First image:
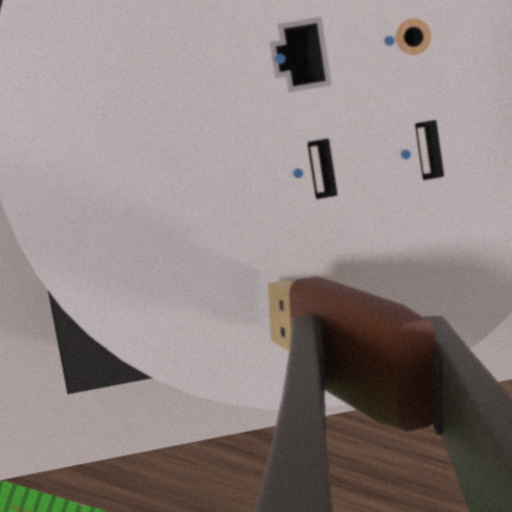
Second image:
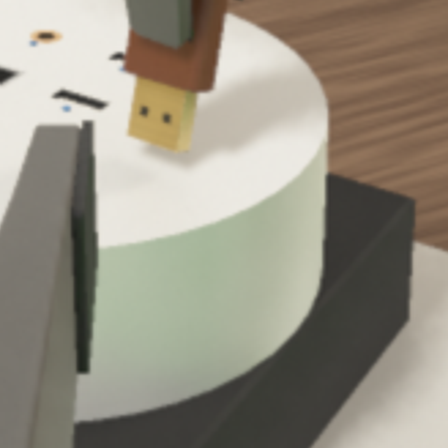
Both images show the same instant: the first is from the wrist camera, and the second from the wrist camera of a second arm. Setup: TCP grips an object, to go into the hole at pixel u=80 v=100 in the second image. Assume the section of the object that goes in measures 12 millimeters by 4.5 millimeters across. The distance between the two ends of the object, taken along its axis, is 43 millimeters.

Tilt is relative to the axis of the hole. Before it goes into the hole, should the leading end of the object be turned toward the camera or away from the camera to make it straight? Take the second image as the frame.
away
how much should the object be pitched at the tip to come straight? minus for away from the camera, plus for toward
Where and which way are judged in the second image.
-16°
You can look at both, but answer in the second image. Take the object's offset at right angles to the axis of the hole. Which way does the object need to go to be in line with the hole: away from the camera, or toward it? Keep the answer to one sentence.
It needs to go away from the camera.
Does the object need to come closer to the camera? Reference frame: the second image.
No.
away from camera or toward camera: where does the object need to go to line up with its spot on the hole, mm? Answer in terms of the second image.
away from camera, 25.7 mm
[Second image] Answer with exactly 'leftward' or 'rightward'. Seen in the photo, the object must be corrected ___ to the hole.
leftward
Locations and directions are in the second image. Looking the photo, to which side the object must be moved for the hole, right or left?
Left
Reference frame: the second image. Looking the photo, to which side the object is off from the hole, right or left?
Right
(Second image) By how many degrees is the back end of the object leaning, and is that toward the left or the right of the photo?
9°, toward the right.
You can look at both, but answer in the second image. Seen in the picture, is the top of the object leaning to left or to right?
right
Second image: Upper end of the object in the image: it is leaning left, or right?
right
